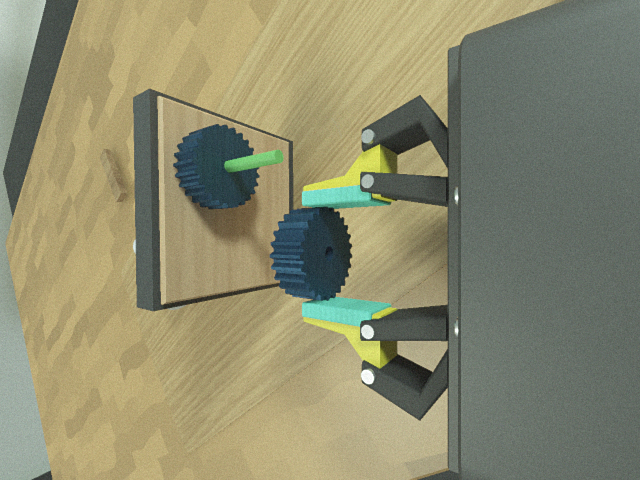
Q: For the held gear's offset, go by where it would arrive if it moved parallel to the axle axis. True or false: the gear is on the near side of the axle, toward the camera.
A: False
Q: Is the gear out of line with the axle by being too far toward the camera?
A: No
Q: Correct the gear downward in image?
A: No
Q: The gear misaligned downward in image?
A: Yes
